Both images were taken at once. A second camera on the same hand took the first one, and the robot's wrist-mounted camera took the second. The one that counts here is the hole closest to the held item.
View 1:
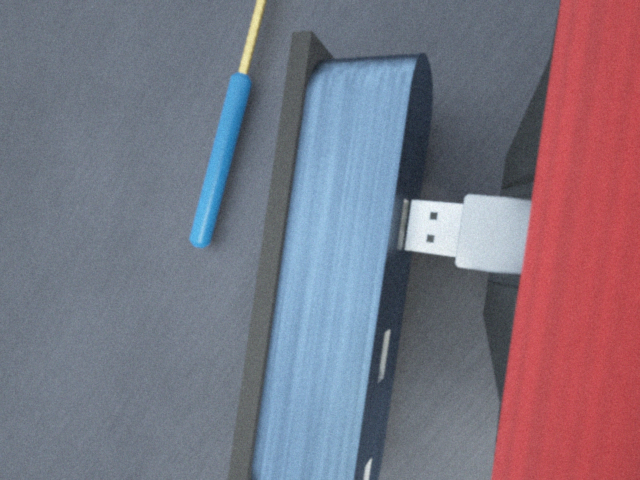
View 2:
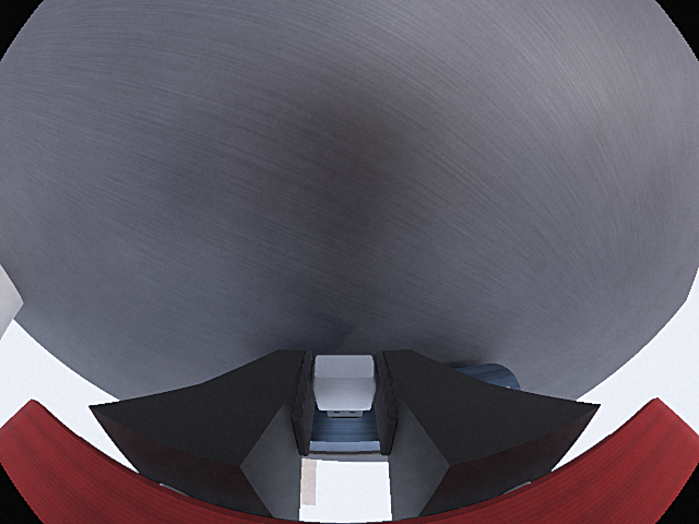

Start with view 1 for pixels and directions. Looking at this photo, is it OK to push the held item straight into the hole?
Yes. It's lined up and straight, so push it straight in.

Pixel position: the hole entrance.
[403, 224]

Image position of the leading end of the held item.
[409, 225]

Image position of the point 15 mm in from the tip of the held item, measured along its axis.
[475, 232]

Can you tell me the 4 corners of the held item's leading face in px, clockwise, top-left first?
[411, 199], [415, 202], [408, 250], [403, 249]

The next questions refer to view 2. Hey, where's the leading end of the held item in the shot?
[344, 411]

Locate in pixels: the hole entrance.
[344, 412]

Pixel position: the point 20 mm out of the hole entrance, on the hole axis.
[344, 393]

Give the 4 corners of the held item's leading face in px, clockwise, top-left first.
[328, 405], [361, 405], [361, 416], [327, 416]

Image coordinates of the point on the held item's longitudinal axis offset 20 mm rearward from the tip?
[344, 392]

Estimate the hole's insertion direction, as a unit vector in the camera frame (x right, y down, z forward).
[-0.01, 0.78, 0.63]

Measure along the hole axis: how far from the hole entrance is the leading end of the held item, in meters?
0.0016 m

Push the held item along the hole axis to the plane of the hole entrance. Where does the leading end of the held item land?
[344, 412]

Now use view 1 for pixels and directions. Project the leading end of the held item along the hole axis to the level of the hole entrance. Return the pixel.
[403, 224]
